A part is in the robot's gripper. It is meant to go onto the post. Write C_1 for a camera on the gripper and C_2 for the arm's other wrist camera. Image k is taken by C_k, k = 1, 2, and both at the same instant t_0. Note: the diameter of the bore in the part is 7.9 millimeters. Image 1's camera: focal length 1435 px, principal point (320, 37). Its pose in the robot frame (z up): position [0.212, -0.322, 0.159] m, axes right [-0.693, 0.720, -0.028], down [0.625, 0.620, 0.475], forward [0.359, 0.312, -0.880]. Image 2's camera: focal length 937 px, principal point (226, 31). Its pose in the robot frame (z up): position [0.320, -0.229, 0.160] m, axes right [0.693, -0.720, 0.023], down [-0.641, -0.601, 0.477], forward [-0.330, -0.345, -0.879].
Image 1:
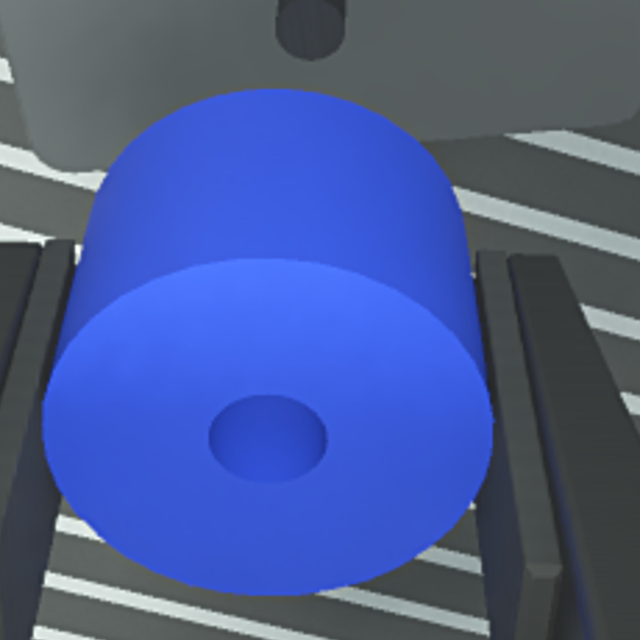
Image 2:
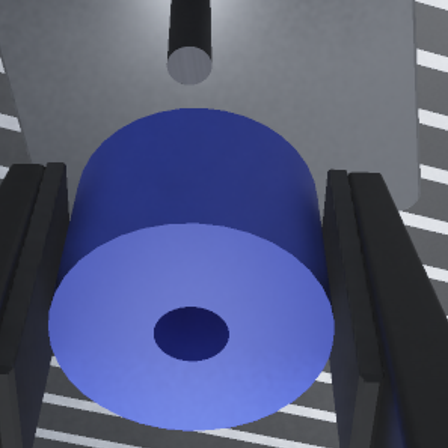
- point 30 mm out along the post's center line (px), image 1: (297, 202)
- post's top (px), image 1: (310, 29)
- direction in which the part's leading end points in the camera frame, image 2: [0.00, -0.48, 0.88]
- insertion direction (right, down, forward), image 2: [-0.02, -0.48, 0.88]
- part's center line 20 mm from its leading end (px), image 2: (191, 329)
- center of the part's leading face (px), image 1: (277, 249)
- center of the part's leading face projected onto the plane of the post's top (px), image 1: (296, 35)
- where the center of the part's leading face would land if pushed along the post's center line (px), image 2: (198, 62)
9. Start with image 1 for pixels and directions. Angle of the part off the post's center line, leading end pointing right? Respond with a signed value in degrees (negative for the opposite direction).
-1
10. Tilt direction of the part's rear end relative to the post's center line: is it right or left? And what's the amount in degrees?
right, 1°
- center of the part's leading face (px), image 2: (197, 207)
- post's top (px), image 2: (189, 66)
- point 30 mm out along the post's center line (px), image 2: (186, 184)
